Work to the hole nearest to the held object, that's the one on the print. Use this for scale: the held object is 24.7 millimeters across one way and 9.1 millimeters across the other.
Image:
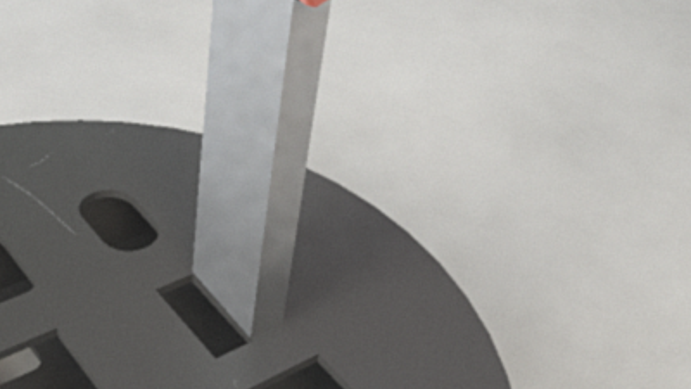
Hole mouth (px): (203, 314)
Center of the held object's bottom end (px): (236, 296)
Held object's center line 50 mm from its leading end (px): (255, 130)
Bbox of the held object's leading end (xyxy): [192, 258, 282, 337]
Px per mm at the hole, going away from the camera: 3.1
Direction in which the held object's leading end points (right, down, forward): [-0.11, 0.77, 0.63]
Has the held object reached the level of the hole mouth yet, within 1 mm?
Yes
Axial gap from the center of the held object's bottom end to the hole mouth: 0.6 mm
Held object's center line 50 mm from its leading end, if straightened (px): (250, 126)
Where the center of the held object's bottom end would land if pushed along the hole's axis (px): (236, 298)
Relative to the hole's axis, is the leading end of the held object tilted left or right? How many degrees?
Left, 1°
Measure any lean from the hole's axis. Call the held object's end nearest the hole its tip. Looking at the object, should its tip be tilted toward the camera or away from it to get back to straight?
toward
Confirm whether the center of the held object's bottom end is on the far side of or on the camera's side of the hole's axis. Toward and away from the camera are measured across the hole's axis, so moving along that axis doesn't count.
Far side
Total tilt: 2°
